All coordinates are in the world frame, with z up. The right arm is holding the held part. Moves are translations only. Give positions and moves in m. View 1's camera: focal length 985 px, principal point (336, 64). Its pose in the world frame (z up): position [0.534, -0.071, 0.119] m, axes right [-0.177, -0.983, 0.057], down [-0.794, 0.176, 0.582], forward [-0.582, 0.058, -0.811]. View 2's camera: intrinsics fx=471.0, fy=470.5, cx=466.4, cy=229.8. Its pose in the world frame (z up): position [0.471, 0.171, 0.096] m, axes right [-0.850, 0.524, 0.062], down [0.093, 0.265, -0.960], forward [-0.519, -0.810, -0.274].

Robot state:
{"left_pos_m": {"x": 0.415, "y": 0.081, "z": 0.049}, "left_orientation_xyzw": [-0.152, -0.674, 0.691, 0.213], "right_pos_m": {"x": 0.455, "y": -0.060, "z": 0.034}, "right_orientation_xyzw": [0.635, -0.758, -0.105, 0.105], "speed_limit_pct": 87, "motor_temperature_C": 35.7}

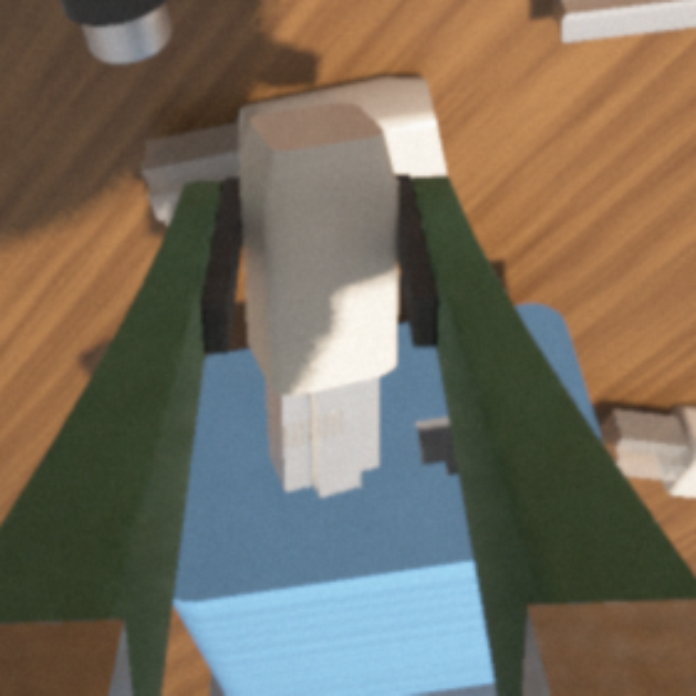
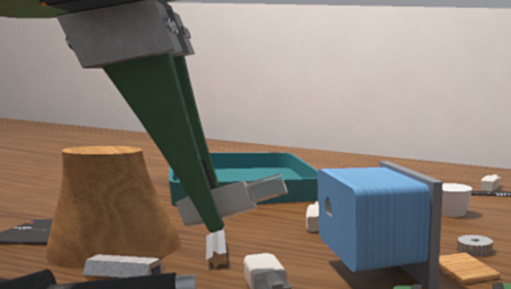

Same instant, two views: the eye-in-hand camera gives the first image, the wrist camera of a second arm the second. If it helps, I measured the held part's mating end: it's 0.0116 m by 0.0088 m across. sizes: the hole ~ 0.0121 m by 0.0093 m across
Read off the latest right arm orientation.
[0.635, -0.758, -0.105, 0.105]

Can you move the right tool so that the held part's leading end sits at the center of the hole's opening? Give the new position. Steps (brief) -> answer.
Now at {"x": 0.455, "y": -0.060, "z": 0.034}
Move by {"x": -0.024, "y": -0.016, "z": -0.016}
x: 0.455 - 0.024 = 0.431
y: -0.060 - 0.016 = -0.076
z: 0.034 - 0.016 = 0.018
=> {"x": 0.431, "y": -0.076, "z": 0.018}
